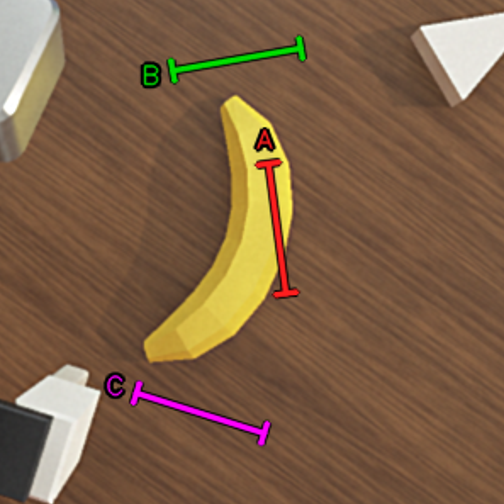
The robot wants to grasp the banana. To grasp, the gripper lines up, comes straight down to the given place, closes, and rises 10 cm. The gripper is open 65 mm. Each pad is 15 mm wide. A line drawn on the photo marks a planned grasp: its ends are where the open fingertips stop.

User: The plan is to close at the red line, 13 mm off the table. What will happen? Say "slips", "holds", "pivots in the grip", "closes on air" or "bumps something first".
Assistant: bumps something first
